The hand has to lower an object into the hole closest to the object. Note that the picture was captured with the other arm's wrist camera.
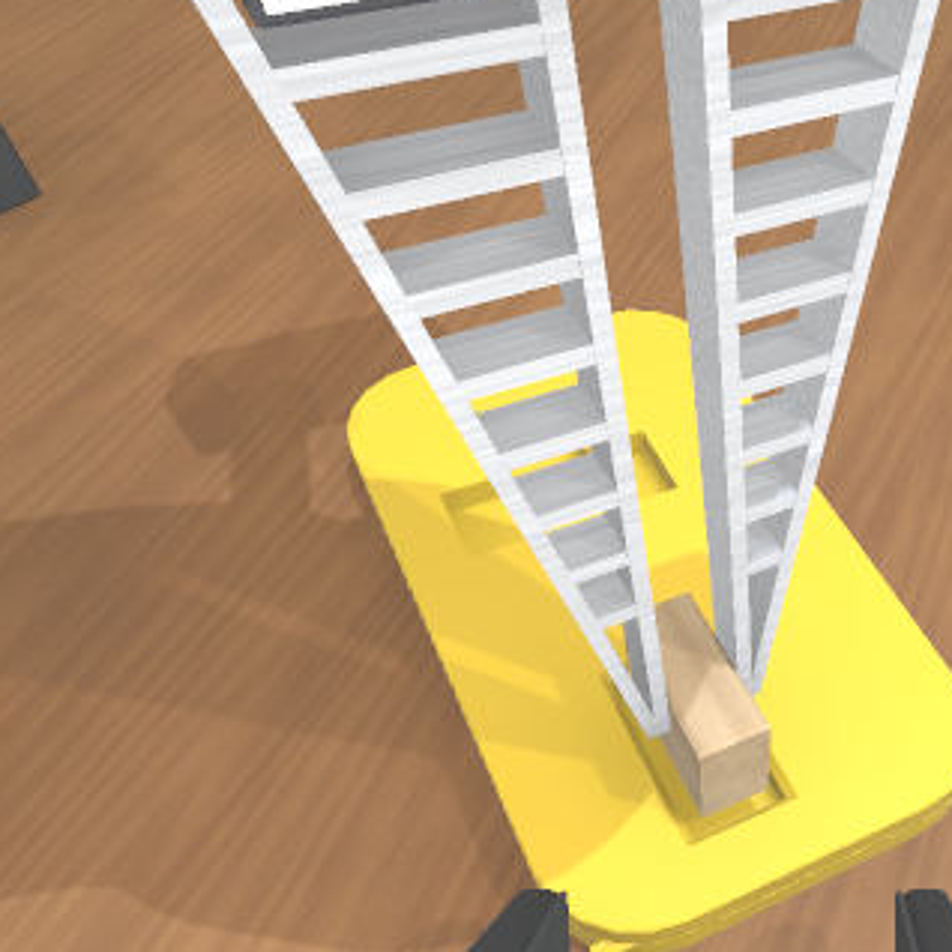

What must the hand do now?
It's lined up and straight, so push it straight in.

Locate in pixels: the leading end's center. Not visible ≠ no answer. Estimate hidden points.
(697, 737)

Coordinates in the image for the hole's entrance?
(695, 733)

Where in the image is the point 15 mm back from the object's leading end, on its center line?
(695, 689)

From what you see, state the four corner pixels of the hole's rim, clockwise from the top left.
(609, 677), (698, 642), (786, 793), (692, 835)

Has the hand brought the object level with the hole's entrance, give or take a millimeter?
yes

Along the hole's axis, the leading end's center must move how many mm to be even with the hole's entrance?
0.2 mm

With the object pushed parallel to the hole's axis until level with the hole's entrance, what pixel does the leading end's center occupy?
(697, 738)
